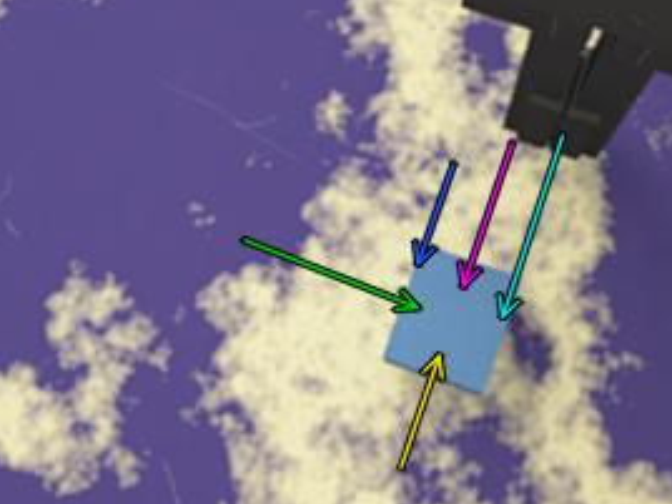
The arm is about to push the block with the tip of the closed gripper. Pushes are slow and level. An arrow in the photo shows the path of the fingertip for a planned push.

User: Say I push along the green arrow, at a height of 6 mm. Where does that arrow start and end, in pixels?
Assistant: From [244, 240] to [417, 307]

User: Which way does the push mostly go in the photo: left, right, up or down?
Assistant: right

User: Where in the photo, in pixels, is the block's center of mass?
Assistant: [451, 320]

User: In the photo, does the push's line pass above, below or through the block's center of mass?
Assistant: Through it

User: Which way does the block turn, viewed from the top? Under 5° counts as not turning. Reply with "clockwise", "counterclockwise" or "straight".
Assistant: straight
